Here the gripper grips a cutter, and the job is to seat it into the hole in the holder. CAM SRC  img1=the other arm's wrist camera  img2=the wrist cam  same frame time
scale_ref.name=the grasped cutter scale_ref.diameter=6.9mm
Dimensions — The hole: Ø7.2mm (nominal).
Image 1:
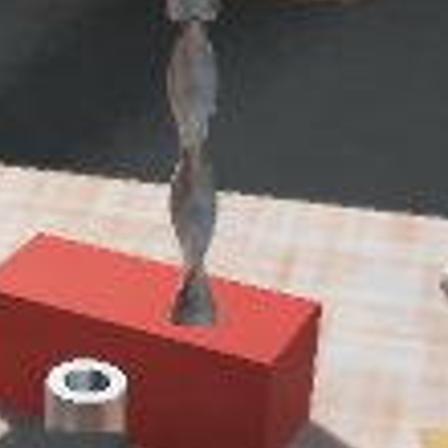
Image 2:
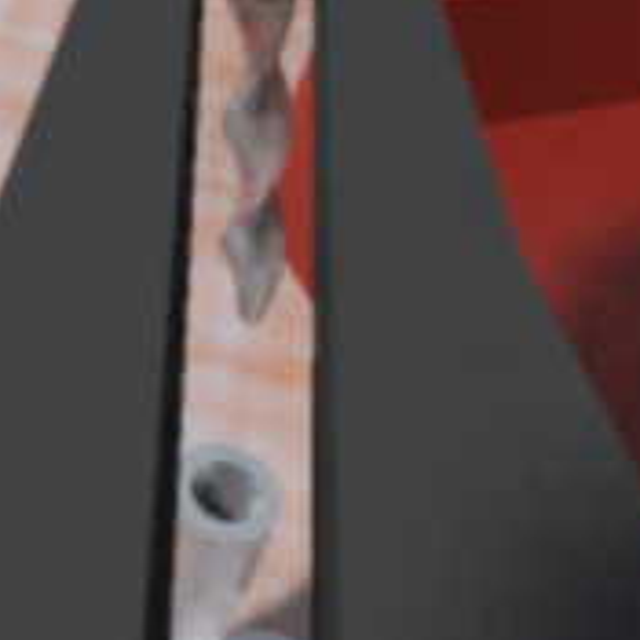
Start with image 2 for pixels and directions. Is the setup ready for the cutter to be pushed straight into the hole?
No. Tilt the cutter's top 13 degrees to the right and 9 degrees further from the camera, pivoting on its bottom. Move the cutter 5.0 mm to the right and 14.3 mm nearer to the camera. Then guide it straight in.
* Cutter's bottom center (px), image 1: (193,324)
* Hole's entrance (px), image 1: (86,380)
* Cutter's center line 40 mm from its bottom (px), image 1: (192,44)
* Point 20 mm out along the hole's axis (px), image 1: (90,261)
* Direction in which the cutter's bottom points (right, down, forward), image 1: [0.04, 0.97, 0.23]
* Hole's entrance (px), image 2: (226,491)
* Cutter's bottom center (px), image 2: (250,298)
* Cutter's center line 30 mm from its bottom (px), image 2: (256,90)
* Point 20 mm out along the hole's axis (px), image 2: (283,356)
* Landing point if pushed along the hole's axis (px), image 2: (222,370)
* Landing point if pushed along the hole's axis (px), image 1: (189,389)

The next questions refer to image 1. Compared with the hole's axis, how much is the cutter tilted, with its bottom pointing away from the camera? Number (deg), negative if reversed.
-15

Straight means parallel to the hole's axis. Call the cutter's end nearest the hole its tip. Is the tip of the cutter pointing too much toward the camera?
Yes

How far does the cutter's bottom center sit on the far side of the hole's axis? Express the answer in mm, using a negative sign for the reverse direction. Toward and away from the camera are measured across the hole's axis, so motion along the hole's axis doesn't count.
-0.9
